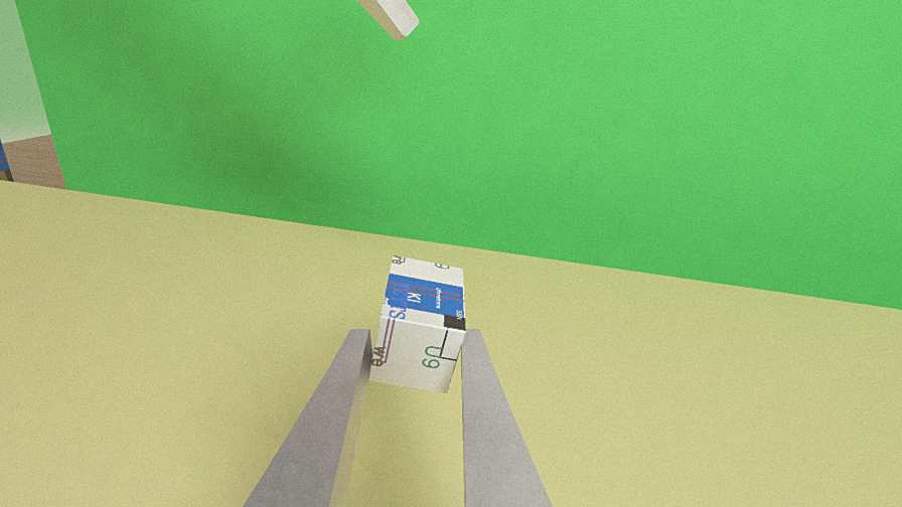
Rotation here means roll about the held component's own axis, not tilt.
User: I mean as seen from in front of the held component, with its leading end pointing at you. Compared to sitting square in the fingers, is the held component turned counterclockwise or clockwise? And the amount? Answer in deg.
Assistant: counterclockwise, 13 degrees
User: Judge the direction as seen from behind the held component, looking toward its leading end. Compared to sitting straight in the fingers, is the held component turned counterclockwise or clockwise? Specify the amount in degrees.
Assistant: clockwise, 13 degrees
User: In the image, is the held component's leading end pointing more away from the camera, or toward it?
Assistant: away
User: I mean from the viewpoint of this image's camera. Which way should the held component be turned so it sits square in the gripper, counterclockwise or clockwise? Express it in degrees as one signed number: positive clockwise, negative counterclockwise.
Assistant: -13
